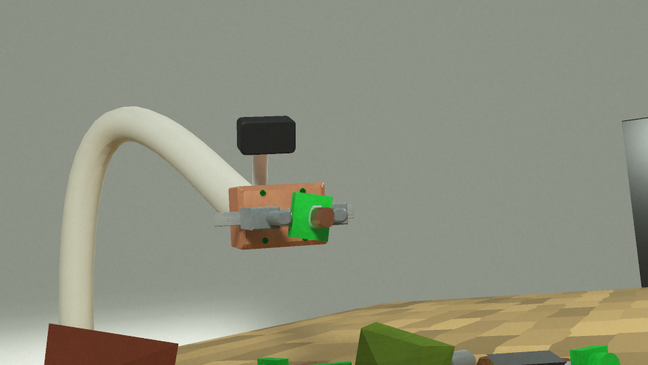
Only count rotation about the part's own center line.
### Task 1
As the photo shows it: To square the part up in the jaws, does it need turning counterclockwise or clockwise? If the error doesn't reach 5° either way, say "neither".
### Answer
Counterclockwise
